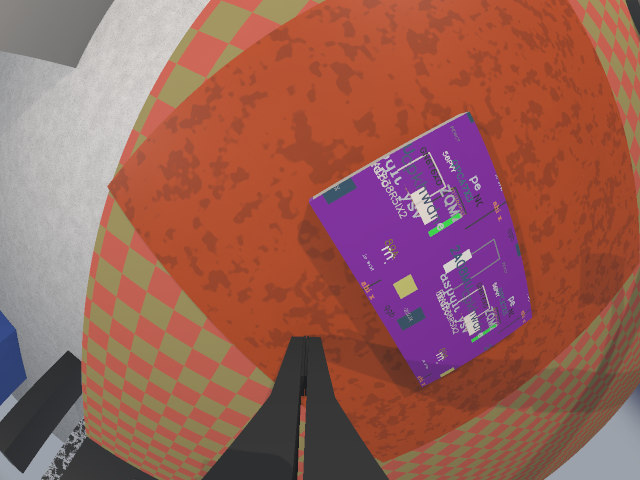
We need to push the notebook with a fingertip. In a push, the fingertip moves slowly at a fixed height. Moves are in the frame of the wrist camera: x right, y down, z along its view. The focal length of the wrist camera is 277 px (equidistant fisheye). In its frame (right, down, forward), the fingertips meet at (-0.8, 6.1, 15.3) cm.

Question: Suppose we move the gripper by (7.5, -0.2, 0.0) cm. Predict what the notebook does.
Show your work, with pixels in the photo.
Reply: The push goes from (306, 345) to (429, 337).
In the photo, it goes mostly right.
The center of mass is at (448, 270).
The push's line passes below the center of mass.
Pushing right, below the center of mass, turns it counterclockwise.
Answer: It slides, and turns counterclockwise by about 20° (seen from above).
